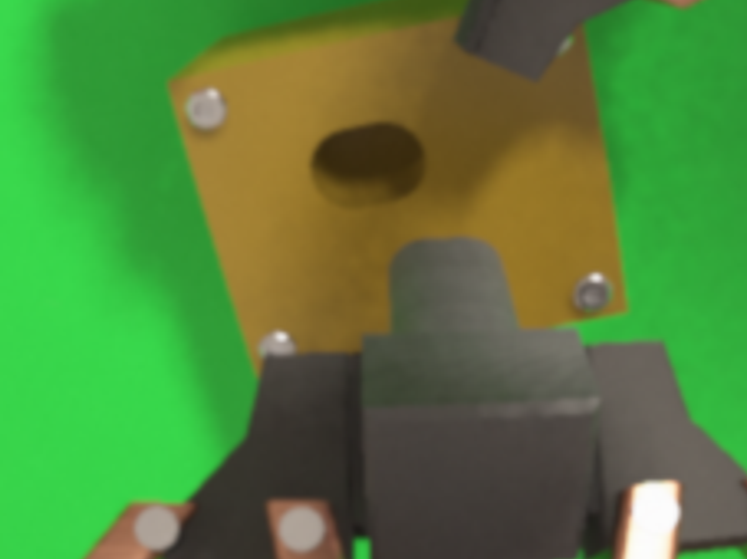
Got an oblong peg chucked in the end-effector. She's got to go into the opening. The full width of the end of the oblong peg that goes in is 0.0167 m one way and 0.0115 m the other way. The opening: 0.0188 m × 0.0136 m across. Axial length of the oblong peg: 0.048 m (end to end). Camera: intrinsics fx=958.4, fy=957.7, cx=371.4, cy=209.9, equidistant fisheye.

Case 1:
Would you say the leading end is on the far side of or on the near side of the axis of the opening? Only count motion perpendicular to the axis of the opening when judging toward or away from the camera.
far side
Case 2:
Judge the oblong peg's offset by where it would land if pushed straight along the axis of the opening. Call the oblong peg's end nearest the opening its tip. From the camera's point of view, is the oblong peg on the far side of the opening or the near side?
The far side
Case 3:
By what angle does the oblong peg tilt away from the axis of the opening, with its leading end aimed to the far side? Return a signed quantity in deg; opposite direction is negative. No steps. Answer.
-5
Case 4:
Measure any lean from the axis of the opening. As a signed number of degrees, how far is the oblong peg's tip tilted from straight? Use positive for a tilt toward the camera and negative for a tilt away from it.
+5°
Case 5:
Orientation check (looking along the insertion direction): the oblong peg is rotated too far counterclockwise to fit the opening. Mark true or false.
False
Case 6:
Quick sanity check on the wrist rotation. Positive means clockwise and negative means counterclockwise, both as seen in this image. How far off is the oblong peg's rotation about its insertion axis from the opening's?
12°
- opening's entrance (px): (367, 165)
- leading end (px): (445, 273)
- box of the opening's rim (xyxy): [310, 122, 426, 208]
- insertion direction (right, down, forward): [0.07, -0.35, 0.93]
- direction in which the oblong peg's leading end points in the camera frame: [-0.01, -0.43, 0.90]
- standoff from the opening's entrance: 1.88 cm
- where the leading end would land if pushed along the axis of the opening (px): (445, 225)
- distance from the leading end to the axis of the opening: 1.60 cm
